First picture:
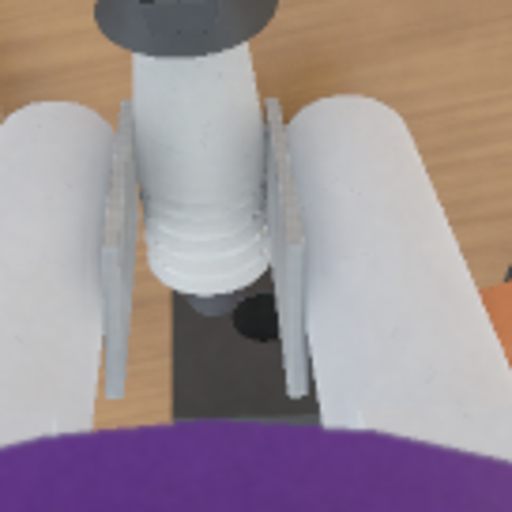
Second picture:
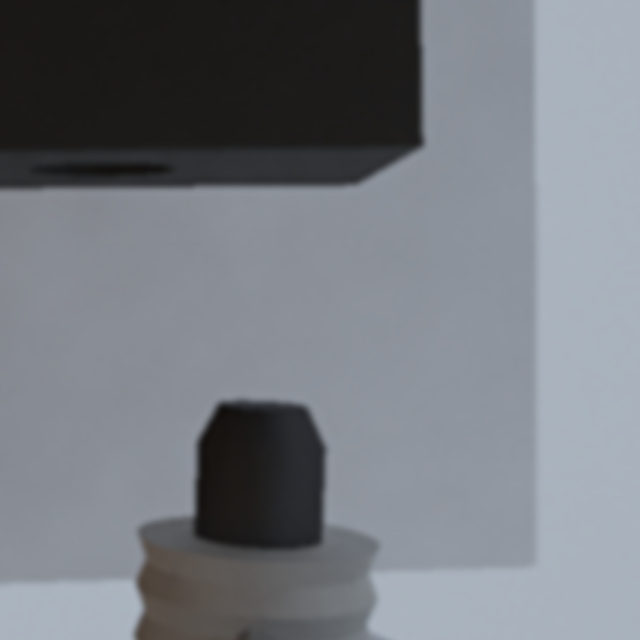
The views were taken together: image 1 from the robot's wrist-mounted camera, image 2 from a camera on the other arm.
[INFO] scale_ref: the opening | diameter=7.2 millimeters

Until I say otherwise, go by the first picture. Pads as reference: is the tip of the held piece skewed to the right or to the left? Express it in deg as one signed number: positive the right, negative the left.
4
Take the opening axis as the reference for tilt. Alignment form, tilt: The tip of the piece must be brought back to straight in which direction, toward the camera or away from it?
The tip must be brought back 3° away from the camera.
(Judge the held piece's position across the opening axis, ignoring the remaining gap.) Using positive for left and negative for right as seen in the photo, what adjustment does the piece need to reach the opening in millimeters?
-5.2 mm
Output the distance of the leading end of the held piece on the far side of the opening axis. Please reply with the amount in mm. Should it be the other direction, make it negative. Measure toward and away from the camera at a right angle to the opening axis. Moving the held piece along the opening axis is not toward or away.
-8.3
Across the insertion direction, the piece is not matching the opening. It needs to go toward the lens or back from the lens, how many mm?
Back from the lens, 8.3 mm.
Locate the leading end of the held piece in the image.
(215, 300)
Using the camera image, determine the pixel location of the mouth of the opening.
(264, 316)
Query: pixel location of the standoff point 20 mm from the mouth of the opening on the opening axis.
(262, 185)
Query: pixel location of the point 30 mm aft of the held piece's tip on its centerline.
(191, 66)
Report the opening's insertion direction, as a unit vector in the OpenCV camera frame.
[0.05, 0.76, 0.65]
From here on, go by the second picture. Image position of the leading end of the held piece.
(263, 404)
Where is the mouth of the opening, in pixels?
(101, 170)
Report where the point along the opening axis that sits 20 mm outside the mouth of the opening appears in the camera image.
(104, 582)
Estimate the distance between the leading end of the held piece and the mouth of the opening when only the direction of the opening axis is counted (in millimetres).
11.8 mm
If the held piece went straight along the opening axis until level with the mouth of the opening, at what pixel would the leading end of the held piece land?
(260, 178)
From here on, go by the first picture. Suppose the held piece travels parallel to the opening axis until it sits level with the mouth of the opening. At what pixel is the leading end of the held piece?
(218, 375)
